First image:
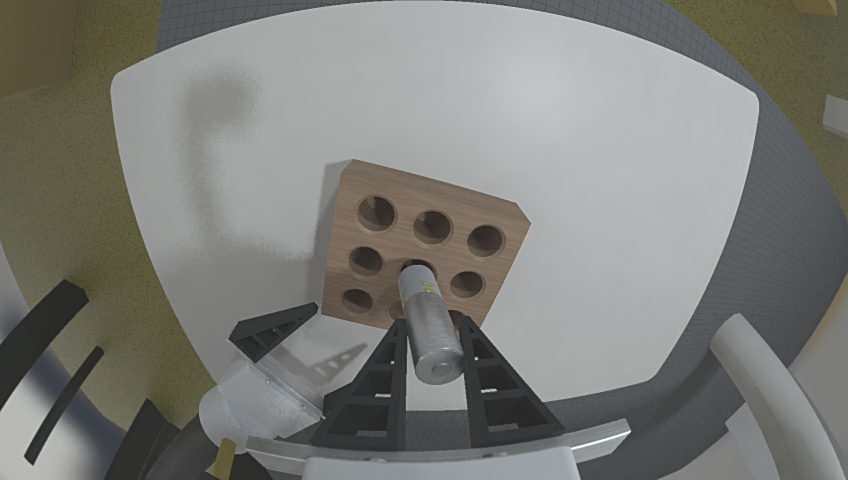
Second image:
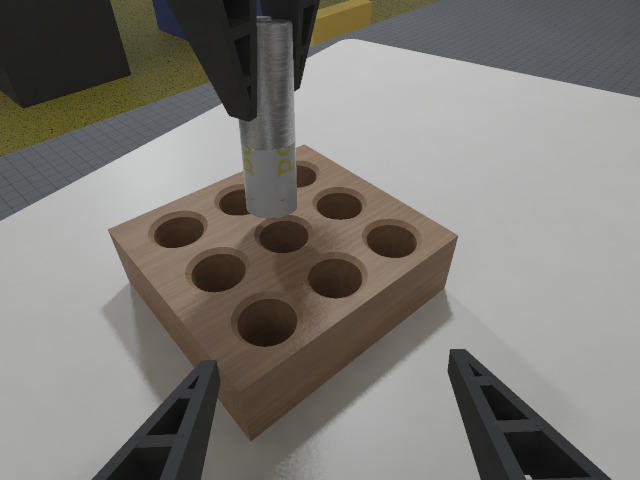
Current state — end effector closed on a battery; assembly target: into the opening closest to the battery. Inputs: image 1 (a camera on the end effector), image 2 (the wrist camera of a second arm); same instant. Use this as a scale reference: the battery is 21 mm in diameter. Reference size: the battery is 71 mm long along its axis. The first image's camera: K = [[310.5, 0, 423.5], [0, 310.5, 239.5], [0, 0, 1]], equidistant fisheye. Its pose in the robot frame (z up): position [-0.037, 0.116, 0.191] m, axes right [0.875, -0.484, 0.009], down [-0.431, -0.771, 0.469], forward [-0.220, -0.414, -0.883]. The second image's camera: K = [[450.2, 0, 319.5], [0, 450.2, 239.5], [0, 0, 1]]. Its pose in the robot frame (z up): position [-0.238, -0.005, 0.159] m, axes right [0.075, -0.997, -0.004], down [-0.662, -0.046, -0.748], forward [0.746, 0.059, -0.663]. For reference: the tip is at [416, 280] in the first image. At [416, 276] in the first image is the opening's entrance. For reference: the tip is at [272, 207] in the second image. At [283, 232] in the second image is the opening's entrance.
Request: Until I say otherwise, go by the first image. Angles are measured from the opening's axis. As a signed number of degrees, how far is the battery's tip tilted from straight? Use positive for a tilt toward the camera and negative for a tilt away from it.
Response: -6°

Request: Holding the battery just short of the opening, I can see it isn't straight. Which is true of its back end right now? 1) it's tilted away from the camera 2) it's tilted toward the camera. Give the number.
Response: 2

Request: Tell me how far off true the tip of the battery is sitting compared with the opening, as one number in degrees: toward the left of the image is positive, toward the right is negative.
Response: 9°

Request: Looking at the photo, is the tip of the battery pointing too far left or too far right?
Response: It's pointing too far left.

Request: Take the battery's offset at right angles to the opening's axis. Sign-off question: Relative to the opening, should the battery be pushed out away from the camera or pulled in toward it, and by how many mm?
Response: Out away from the camera, 5.0 mm

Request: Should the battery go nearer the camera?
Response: No
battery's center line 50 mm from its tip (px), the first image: [432, 336]
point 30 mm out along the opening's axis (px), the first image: [416, 307]
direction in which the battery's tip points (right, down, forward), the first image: [-0.16, -0.38, 0.91]
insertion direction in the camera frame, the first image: [-0.01, -0.47, 0.88]
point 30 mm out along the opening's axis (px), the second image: [279, 173]
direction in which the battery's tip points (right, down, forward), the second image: [0.00, 0.86, 0.52]
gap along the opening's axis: 12.0 mm
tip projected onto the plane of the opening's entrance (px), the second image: [274, 229]
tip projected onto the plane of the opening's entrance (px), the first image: [416, 269]

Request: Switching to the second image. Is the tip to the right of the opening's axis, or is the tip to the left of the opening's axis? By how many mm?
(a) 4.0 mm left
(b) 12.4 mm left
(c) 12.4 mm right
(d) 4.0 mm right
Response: a

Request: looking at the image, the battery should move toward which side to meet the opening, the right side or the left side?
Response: the right side
